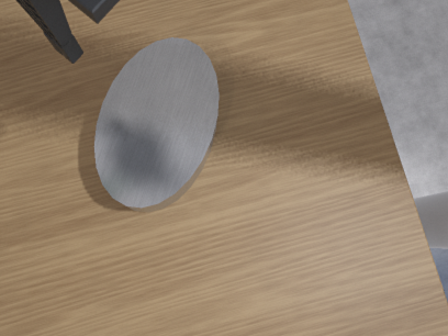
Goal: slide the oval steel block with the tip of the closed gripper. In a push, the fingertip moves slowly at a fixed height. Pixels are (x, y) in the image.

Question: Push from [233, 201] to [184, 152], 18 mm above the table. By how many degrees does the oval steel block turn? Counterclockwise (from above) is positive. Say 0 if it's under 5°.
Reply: 0
